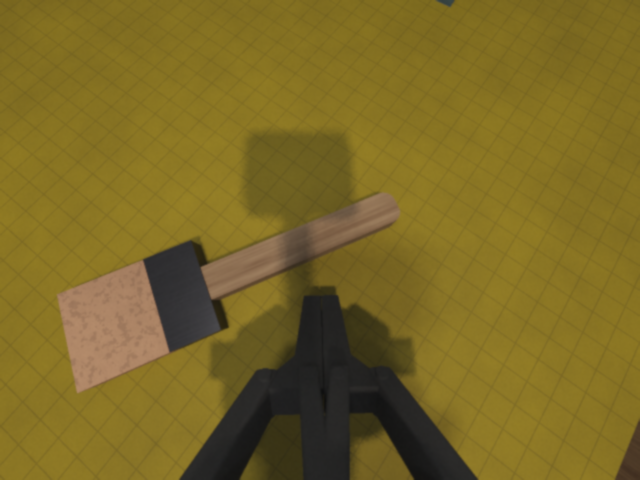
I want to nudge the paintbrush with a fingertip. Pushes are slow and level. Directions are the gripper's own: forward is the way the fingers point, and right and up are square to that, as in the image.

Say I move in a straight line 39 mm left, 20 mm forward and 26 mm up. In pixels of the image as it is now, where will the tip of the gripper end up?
(248, 245)

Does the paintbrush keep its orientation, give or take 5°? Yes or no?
No

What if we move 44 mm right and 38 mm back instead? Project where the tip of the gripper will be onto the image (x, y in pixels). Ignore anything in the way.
(436, 366)

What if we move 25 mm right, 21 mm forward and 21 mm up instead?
(364, 251)

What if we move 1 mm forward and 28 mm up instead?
(320, 257)

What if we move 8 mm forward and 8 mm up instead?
(320, 284)

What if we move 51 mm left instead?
(221, 308)
